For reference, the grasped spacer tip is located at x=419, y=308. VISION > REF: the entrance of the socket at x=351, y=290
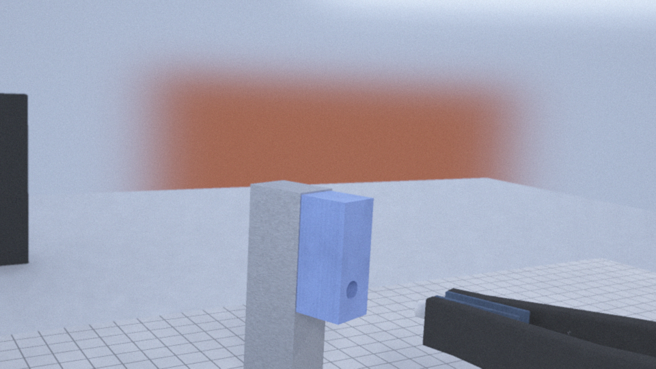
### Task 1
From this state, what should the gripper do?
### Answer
Move the grasped spacer 1.1 mm away from the camera. Then guide it straight in.
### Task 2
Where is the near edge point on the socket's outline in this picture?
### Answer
x=346, y=288
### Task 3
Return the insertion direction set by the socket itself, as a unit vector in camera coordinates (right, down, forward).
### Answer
[-0.78, -0.13, 0.61]
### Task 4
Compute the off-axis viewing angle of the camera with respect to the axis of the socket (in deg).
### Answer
56°
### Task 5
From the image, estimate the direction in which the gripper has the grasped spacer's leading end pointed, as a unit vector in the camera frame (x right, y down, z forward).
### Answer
[-0.78, -0.13, 0.61]
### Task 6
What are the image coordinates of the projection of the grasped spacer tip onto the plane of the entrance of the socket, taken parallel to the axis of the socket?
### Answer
x=350, y=290
